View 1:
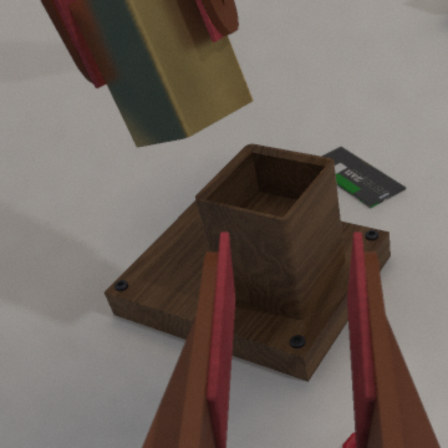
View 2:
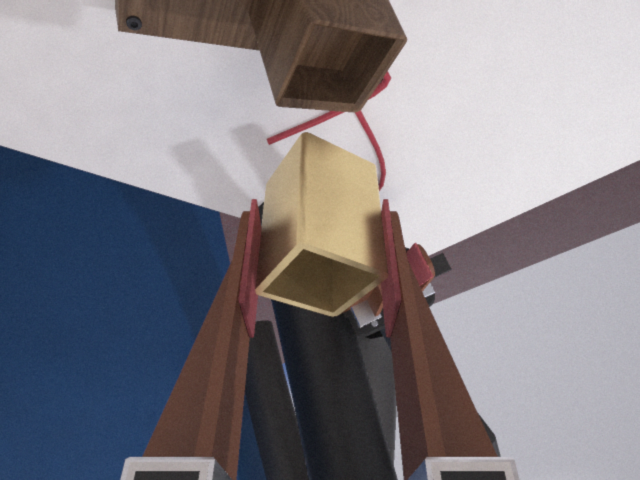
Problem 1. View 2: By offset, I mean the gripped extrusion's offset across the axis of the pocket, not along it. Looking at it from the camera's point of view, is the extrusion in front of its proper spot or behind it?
behind

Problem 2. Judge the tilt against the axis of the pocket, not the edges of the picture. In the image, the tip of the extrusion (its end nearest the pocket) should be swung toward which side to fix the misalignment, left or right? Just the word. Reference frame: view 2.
left

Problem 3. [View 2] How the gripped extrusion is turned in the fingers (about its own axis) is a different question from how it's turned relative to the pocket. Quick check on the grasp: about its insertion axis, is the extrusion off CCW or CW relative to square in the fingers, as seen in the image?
CW

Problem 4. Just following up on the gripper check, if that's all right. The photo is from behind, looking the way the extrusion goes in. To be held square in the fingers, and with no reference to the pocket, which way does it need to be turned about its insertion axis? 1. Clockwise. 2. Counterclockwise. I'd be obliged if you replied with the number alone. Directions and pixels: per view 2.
2

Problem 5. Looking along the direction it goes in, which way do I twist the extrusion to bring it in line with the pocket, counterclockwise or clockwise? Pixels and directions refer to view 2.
Twist it 9.4° counterclockwise.

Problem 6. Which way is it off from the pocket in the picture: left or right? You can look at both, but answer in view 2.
Left

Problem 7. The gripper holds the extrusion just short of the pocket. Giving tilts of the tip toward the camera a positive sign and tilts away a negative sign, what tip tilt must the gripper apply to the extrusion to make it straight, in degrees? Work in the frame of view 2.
+18.9°
